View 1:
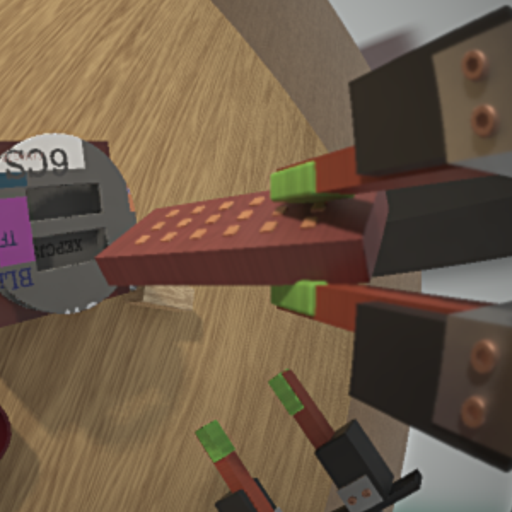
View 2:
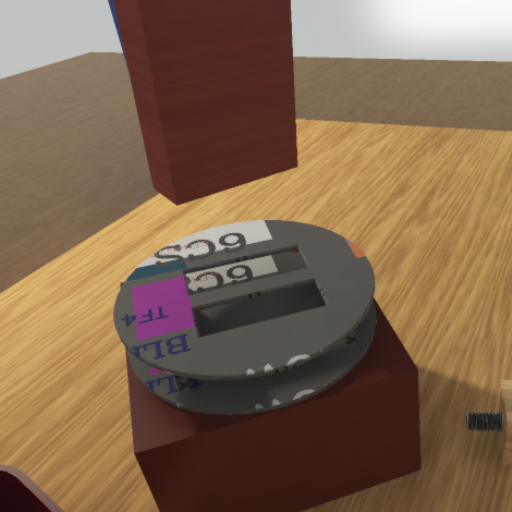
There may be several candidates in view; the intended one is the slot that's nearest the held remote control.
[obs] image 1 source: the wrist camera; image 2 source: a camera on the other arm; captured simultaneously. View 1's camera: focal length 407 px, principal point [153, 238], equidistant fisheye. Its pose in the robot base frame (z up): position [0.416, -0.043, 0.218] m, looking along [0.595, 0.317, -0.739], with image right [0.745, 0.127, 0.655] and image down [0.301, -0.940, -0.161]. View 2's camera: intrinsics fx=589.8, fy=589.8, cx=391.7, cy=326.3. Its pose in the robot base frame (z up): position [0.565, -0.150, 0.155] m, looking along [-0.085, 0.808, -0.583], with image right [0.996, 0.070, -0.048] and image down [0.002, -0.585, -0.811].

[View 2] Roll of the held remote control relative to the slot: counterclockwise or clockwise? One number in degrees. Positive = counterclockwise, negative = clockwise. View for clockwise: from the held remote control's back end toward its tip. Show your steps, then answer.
Across its tip, its midline runs from [165, 197] to [285, 160]
Matched to the slot, that would run from [156, 185] to [296, 170]
So it's rolled about 23° counterclockwise
So: 23

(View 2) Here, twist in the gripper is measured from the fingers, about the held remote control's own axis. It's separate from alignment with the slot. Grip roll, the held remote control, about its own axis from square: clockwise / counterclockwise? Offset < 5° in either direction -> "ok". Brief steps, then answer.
Across its tip, its midline runs from [165, 197] to [285, 160]
Square in the fingers, that would run from [156, 181] to [298, 174]
So it's rolled about 30° counterclockwise
So: counterclockwise

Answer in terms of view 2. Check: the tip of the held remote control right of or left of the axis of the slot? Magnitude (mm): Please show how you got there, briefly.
Tip at [229, 177], slot at [260, 305]
Gap along the axis ≈ 46.7 mm
Pushed straight in, it lands at [256, 307]
Its miss has a component of 4.0 px left
Scale that way ≈ 3.08 px/mm
Offset = 4.0 / 3.08 = 1.3 mm
So: left, 1.3 mm

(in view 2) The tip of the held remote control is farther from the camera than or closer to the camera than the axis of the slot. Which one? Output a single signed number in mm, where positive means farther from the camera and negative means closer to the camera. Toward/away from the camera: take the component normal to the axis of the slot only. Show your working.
View 2: tip at [229, 177], slot at [260, 305]
View 1: tip at [132, 244], slot at [73, 248]
Let g be the gap along the axis, d the offset away from view 2's camera, and s the offset to the right in view 2
s ≈ -1.3 mm
In view 2 it looks 36.7 mm out along the axis: 0.79 g + 0.61 d = 36.7
In view 1 it looks 0.7 mm across the axis (down is positive): -1.0 d + 0.02 s = 0.7
Solving: g = 47.0 mm, d = -0.7 mm
So: -0.7

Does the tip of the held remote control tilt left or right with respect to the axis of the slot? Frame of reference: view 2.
left

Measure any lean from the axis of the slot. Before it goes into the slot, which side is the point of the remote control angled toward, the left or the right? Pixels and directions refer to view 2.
It's angled toward the left.
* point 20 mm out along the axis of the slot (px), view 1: [96, 246]
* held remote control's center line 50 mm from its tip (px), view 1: [243, 234]
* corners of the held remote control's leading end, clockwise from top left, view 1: [93, 257], [154, 208], [165, 233], [108, 285]
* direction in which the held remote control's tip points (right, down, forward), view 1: [-0.73, 0.07, 0.68]
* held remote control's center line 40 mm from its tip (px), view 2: [209, 20]
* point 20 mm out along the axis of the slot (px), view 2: [250, 255]
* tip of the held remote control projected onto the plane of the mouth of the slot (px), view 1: [71, 250]
